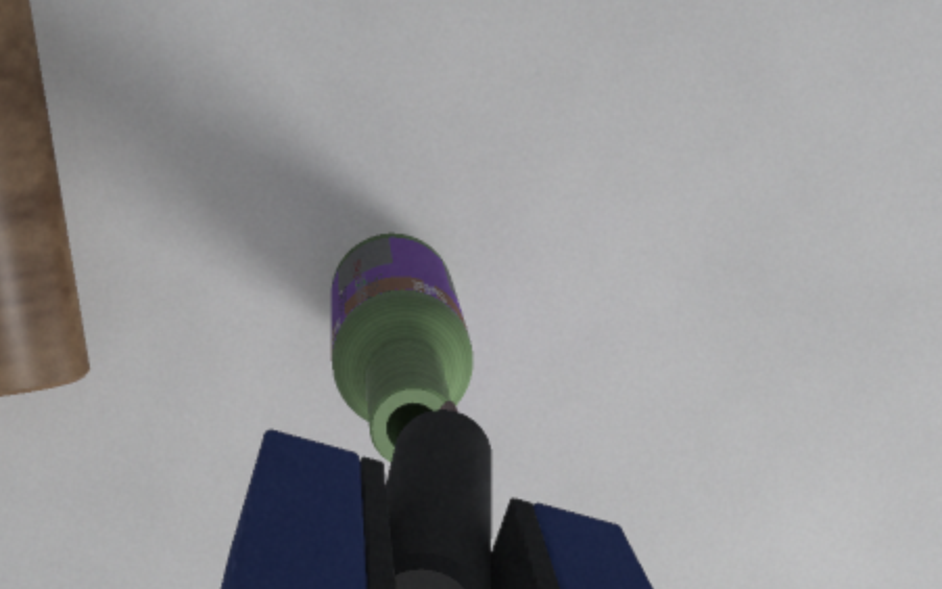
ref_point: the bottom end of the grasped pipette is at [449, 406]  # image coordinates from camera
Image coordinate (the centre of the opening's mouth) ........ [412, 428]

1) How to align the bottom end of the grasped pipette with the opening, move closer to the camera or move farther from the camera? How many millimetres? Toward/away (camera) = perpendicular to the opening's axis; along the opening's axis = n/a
farther, 13.6 mm
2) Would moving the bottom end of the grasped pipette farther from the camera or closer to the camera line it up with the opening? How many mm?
farther, 13.6 mm
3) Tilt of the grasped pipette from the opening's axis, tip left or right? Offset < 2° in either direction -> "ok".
right
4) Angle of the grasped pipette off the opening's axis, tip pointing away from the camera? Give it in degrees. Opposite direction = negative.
6.6
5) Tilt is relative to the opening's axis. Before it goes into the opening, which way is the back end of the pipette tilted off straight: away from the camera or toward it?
The back end is tilted 6.6° toward the camera.
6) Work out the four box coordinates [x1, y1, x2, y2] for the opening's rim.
[386, 402, 439, 453]
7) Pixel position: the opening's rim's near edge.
[408, 403]
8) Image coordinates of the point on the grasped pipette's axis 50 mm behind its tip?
[433, 531]
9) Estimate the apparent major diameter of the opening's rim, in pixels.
54 px
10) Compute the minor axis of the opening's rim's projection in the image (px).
50 px
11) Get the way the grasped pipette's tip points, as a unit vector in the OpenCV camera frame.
[0.07, -0.28, 0.96]
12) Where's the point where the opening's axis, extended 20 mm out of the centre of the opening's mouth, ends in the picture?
[420, 478]
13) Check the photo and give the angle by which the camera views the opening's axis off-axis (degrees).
19.7°
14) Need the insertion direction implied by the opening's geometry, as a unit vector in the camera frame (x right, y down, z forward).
[-0.03, -0.37, 0.93]
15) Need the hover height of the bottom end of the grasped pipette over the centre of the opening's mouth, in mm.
32.8 mm
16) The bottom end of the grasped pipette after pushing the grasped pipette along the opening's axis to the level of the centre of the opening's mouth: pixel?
[432, 331]
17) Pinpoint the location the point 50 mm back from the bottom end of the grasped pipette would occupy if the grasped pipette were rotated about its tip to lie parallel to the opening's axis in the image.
[489, 581]
